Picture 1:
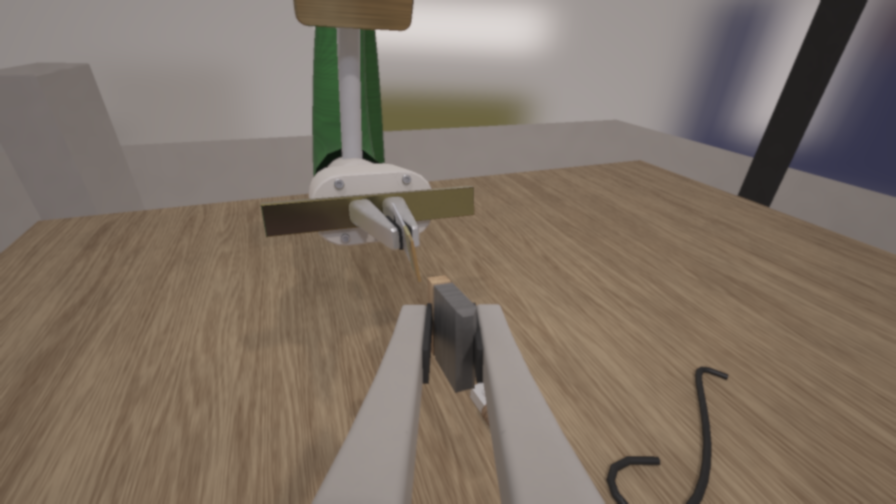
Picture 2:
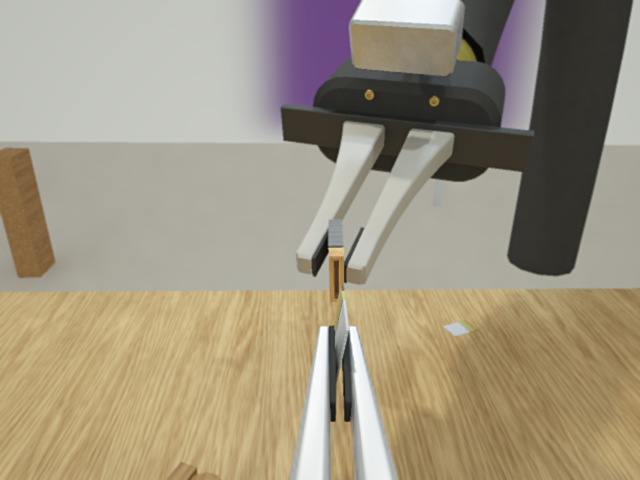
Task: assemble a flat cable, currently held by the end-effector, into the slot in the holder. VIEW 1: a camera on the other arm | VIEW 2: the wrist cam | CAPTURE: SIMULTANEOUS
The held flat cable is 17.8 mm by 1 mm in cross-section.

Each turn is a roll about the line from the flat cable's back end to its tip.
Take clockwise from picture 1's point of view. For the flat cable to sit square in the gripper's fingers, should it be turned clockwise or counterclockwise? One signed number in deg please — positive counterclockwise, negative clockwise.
-10
